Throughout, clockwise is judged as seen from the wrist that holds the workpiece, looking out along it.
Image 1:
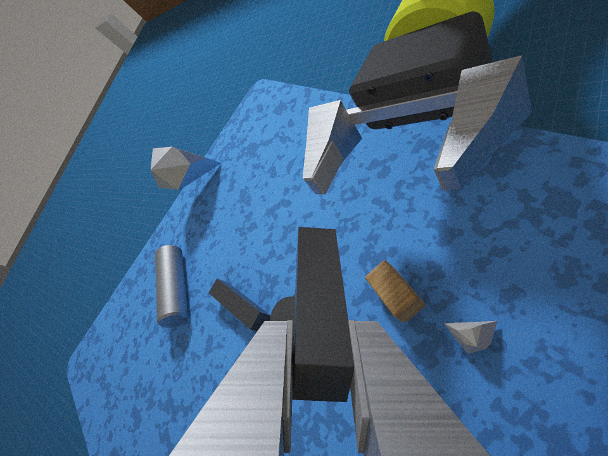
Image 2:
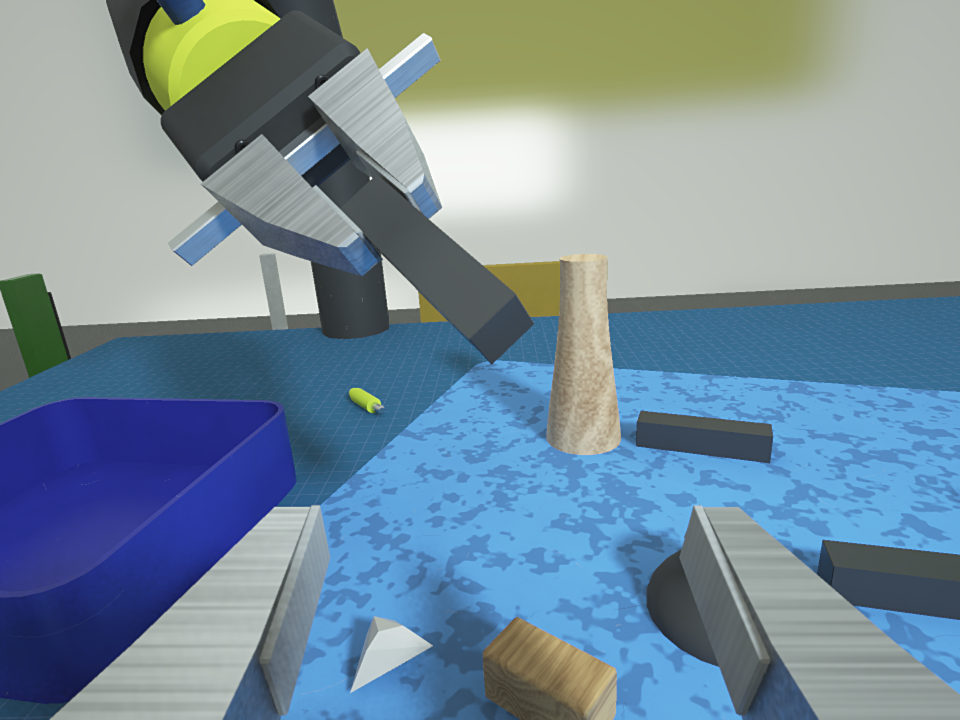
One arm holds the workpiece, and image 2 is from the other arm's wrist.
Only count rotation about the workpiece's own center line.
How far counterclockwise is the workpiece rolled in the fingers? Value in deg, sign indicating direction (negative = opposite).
-4
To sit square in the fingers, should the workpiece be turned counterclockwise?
yes
